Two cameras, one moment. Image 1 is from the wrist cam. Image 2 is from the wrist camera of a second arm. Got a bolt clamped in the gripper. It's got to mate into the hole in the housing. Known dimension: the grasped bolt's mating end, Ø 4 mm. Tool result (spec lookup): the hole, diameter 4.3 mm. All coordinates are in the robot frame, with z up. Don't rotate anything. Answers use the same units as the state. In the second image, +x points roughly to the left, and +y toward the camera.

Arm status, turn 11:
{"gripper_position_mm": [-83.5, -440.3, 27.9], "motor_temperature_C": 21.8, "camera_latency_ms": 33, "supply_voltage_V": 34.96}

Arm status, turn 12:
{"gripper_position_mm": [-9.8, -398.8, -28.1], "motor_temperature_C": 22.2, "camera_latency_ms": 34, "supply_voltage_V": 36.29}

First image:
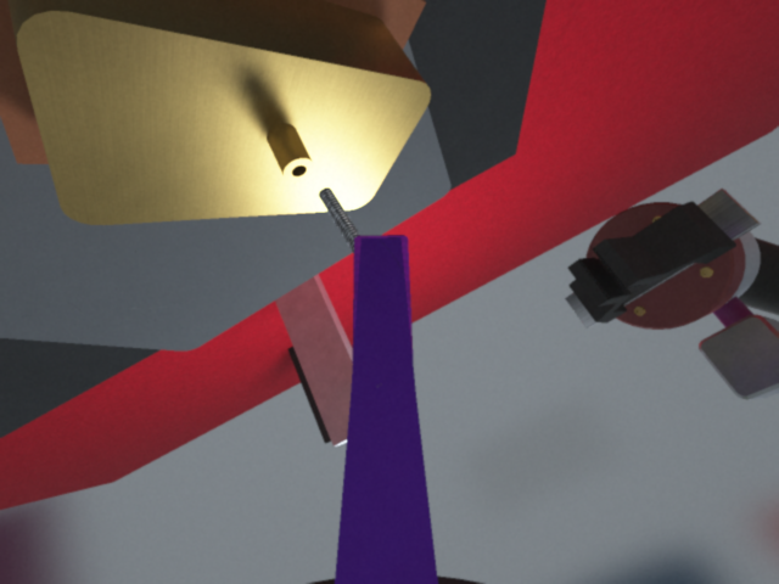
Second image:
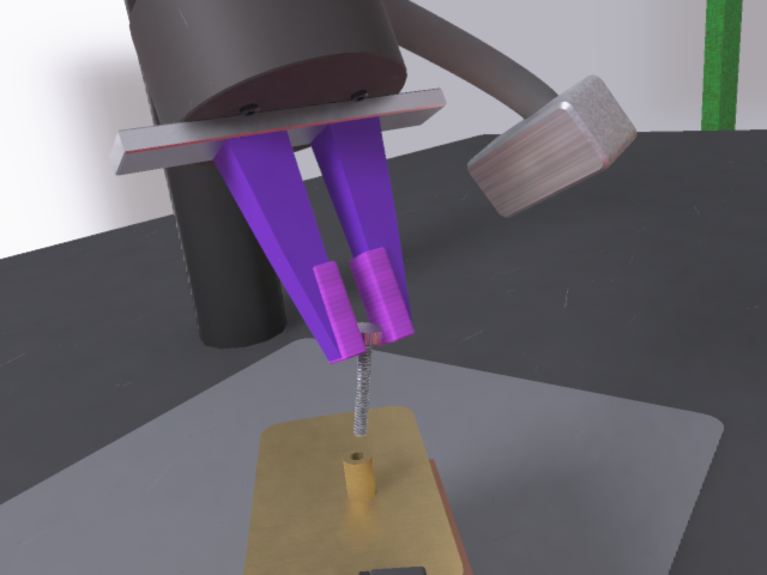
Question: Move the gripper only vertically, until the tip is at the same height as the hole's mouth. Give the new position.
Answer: [-9.8, -398.8, -37.4]
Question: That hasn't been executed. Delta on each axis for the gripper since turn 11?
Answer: [73.7, 41.5, -56.0]
